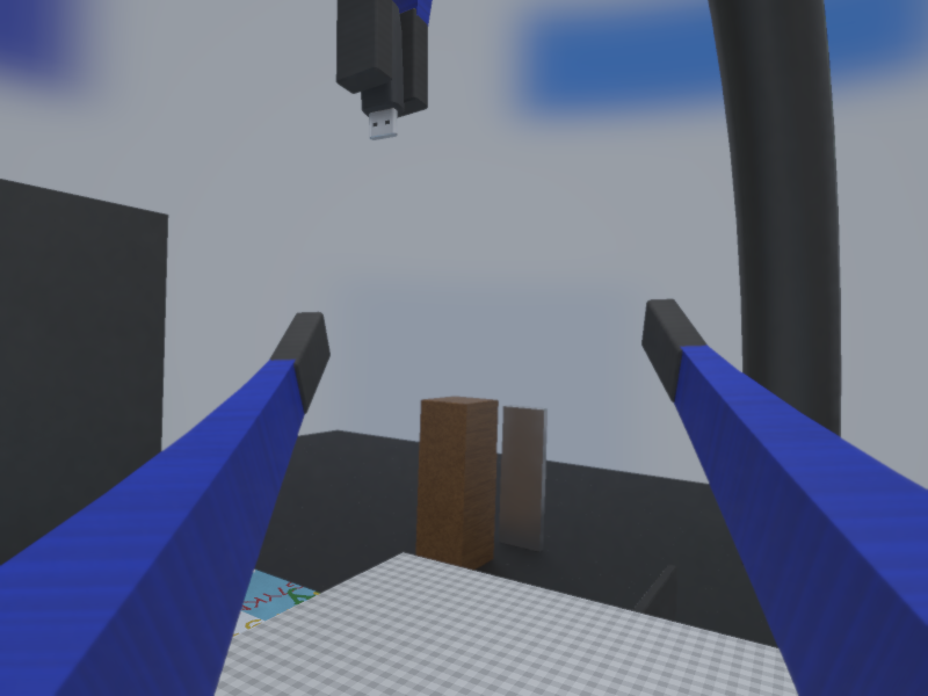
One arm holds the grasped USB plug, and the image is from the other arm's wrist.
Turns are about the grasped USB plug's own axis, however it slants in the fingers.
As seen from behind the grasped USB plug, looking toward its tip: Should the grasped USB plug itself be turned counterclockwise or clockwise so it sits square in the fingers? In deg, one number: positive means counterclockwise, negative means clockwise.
-11

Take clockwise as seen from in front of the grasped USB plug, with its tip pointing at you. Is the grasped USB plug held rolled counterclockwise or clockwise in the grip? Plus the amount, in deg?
11 deg clockwise

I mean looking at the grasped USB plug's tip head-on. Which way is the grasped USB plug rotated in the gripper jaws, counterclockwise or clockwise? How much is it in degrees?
11 deg clockwise
